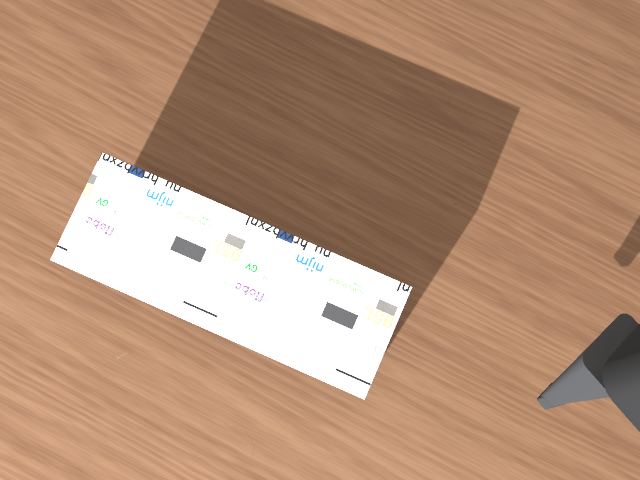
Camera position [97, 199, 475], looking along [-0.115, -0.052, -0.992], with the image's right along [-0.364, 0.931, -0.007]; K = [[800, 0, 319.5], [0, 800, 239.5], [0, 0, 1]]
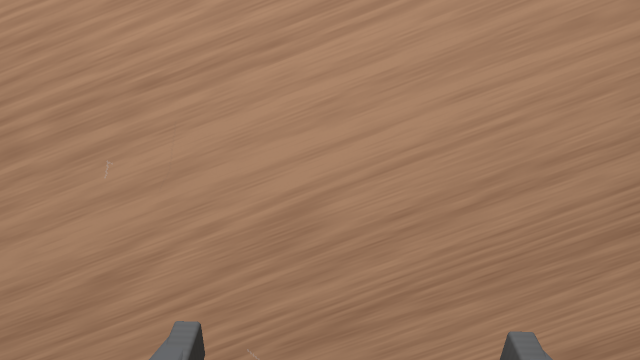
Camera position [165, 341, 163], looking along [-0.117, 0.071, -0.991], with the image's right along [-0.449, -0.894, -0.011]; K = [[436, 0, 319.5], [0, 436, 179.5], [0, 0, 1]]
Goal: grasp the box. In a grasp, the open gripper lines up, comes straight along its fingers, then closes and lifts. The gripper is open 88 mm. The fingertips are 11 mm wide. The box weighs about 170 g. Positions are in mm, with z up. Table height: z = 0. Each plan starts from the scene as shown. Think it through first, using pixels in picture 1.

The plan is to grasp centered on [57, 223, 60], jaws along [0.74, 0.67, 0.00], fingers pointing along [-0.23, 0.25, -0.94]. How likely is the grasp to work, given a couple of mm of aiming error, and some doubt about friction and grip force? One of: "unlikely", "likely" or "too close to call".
Open fingertips: [364, 208] and [426, 366]
Their height above the table: 60 mm
Way in: clear.
The fingers overlap it by 1 mm from their tips.
They meet a corner or a slope.
That's too steep for friction to hold.
Answer: unlikely

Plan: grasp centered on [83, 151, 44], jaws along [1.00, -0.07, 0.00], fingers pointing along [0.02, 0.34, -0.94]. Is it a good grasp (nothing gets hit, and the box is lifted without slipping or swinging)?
Open fingertips: [214, 359] and [285, 212]
Their height above the table: 44 mm
Way in: clear.
The fingers overlap it by 17 mm from their tips.
Width at the pads: 62 mm
Once gripped, the pads press on it head-on.
Weight: about 170 g
Center of mass: [236, 277]
The pads can hold that.
Answer: Yes.

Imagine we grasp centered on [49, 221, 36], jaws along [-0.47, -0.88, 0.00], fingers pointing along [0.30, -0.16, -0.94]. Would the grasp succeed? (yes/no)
Open fingertips: [342, 214] and [447, 336]
Their height above the table: 36 mm
Way in: clear.
The fingers overlap it by 13 mm from their tips.
They meet a corner or a slope.
That's too steep for friction to hold.
Answer: no

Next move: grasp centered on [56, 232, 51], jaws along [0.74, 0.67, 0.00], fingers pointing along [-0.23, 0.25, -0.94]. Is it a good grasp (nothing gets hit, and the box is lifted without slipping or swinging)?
Open fingertips: [381, 214] and [442, 370]
Their height above the table: 51 mm
Way in: clear.
The fingers overlap it by 11 mm from their tips.
They meet a corner or a slope.
That's too steep for friction to hold.
Answer: No.
